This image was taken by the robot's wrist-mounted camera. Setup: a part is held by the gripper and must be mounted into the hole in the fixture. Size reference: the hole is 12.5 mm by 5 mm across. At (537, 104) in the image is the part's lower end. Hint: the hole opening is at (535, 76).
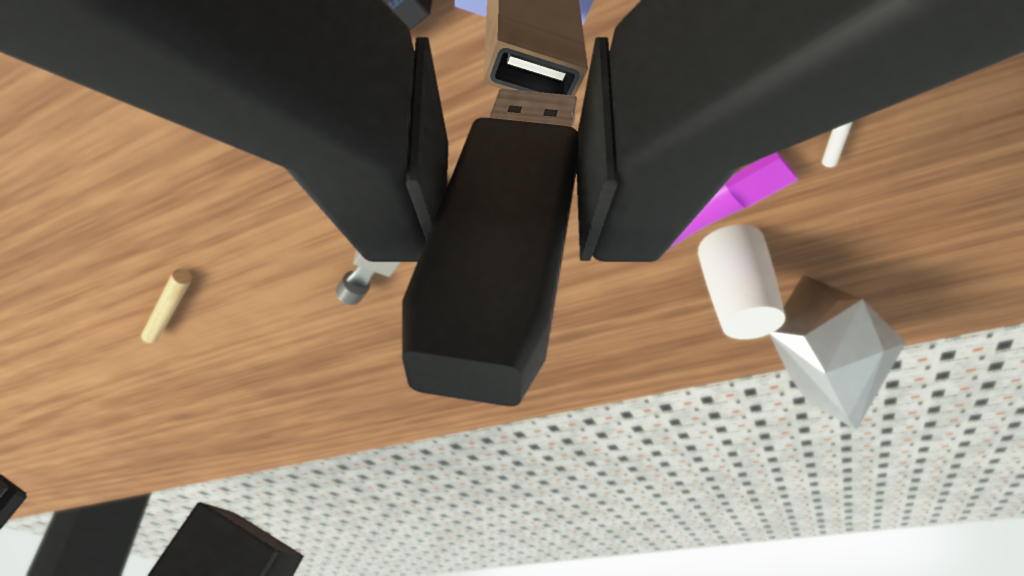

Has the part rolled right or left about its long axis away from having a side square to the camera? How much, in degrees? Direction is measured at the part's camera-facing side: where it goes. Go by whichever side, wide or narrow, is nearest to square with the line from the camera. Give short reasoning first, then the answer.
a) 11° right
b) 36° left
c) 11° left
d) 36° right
Across its tip, its midline runs from (499, 100) to (576, 108)
Square to the camera, that would run from (500, 93) to (574, 115)
So it's rolled about 11° left
=> c

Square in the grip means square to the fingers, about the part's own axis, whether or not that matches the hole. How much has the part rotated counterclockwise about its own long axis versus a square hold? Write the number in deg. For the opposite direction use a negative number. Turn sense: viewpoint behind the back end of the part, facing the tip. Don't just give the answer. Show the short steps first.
Across its tip, its midline runs from (499, 100) to (576, 108)
Square in the fingers, that would run from (499, 101) to (576, 108)
So it's rolled about 0°
=> 0

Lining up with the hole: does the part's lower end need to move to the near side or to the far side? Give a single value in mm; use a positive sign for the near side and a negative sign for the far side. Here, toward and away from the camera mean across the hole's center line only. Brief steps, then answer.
Tip at (537, 104), hole at (535, 76)
Gap along the axis ≈ 7.8 mm
Pushed straight in, it lands at (536, 75)
Its miss has a component of 0.8 px to the near side
Scale that way ≈ 5.42 px/mm
Offset = 0.8 / 5.42 = 0.1 mm
=> -0.1

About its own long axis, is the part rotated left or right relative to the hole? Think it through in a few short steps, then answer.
Across its tip, its midline runs from (499, 100) to (576, 108)
Matched to the hole, that would run from (501, 89) to (572, 119)
So it's rolled about 19° left
=> Left

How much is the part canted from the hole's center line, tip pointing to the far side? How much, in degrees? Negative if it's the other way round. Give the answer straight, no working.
+6

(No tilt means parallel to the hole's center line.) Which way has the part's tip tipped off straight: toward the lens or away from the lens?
Away from the lens, by 6°.

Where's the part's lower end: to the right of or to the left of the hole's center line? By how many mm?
0.2 mm right

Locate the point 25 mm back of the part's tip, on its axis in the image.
(509, 207)

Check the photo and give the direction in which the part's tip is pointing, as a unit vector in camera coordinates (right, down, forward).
[0.17, -0.73, 0.66]

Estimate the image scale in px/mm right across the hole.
6.1

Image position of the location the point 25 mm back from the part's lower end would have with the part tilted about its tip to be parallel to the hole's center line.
(542, 223)
